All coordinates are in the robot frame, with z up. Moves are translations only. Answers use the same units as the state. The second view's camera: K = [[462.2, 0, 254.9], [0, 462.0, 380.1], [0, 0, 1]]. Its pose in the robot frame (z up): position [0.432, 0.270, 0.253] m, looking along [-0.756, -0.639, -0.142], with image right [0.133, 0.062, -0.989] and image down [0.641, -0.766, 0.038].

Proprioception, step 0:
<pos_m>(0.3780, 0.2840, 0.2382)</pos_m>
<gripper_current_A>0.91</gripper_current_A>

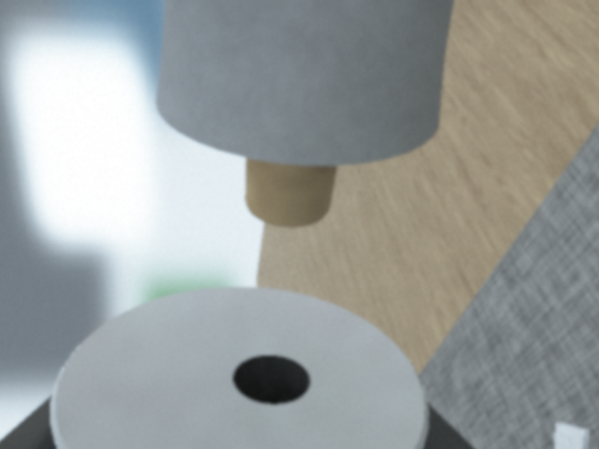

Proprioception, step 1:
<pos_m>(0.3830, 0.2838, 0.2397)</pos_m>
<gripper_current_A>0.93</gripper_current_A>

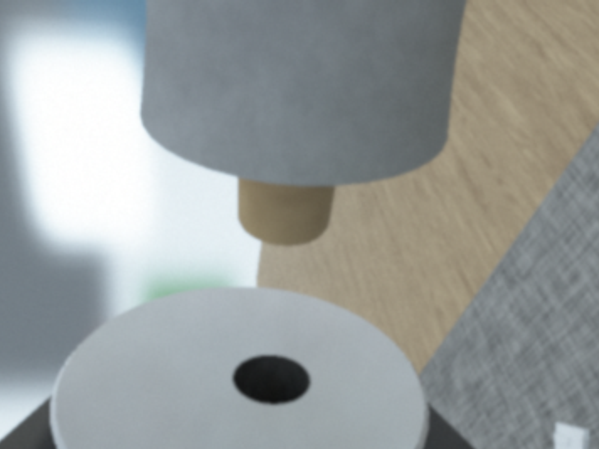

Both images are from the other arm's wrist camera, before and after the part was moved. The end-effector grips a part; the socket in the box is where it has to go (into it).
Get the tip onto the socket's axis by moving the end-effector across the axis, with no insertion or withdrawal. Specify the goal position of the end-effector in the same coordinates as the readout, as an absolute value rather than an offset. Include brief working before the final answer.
Now at (0.3830, 0.2838, 0.2397)
Move by (-0.0018, 0.0000, -0.0004)
x: 0.3830 - 0.0018 = 0.3812
y: 0.2838 + 0.0000 = 0.2838
z: 0.2397 - 0.0004 = 0.2393
=> (0.3812, 0.2838, 0.2393)

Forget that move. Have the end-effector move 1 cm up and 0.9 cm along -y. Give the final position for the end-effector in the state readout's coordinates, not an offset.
(0.3830, 0.2748, 0.2497)

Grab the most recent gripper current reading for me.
0.93 A
